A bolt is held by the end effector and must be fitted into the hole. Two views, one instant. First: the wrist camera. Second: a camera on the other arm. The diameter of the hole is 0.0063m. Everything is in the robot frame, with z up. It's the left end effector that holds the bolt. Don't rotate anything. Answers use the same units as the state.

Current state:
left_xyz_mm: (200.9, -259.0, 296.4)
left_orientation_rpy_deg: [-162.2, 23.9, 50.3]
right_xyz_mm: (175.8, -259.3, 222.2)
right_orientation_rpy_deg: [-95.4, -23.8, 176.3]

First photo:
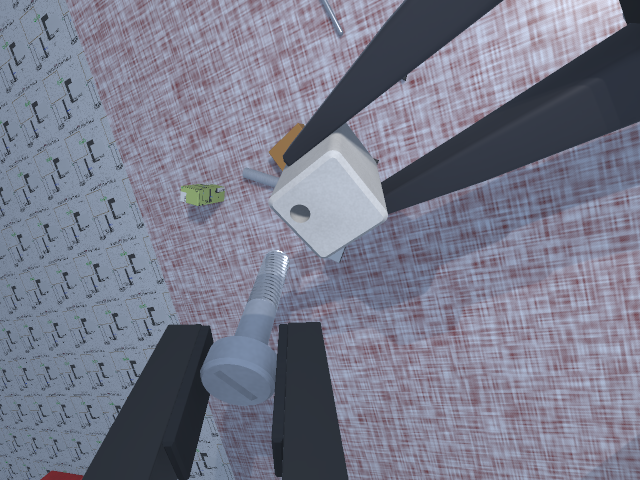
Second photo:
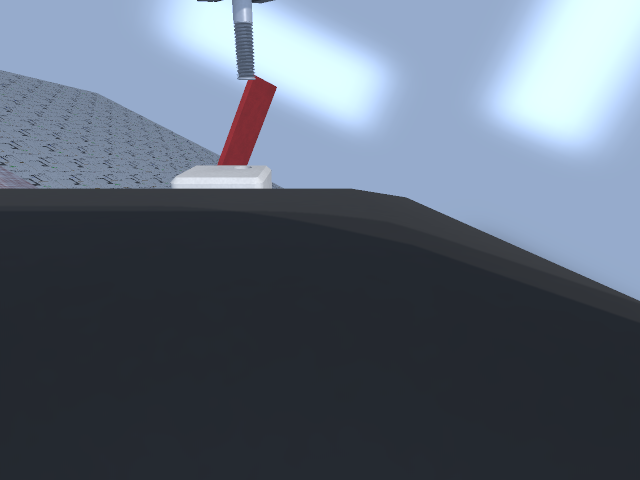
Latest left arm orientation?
[-162.2, 23.9, 50.3]
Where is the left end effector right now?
(200.9, -259.0, 296.4)
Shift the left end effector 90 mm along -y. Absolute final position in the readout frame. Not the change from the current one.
(200.9, -349.0, 296.4)
